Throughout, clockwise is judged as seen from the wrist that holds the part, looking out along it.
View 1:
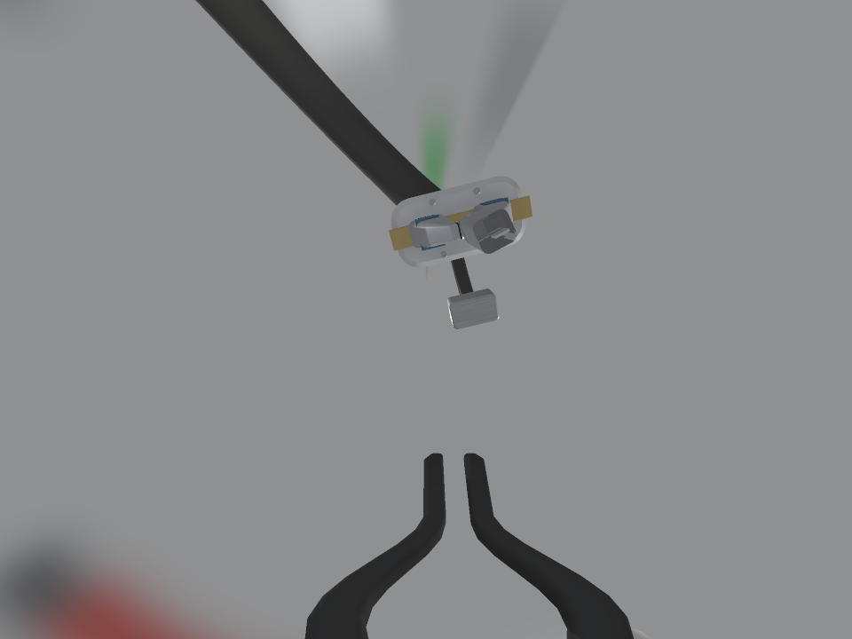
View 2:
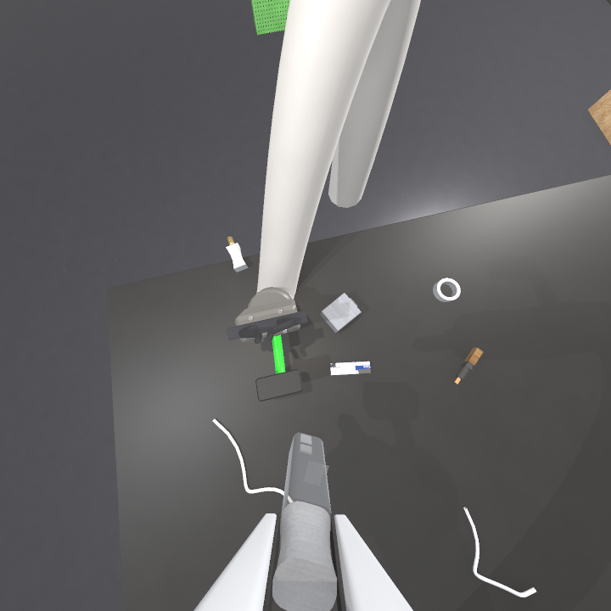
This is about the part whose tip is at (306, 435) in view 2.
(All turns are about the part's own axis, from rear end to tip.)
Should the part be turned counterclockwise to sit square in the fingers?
yes
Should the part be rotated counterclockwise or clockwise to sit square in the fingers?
counterclockwise
